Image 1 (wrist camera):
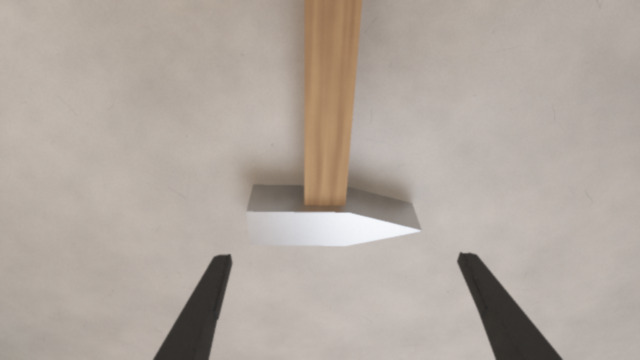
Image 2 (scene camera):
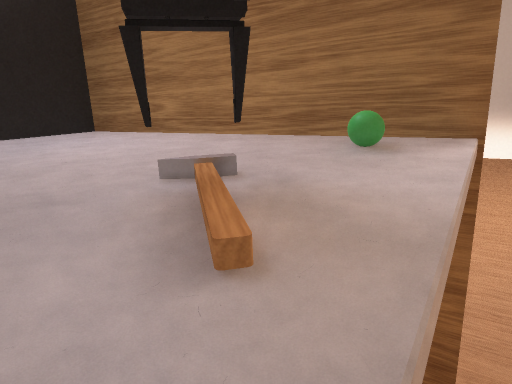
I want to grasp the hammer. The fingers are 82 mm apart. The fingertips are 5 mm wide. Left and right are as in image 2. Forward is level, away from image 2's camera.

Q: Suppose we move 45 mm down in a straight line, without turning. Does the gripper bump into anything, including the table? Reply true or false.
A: false
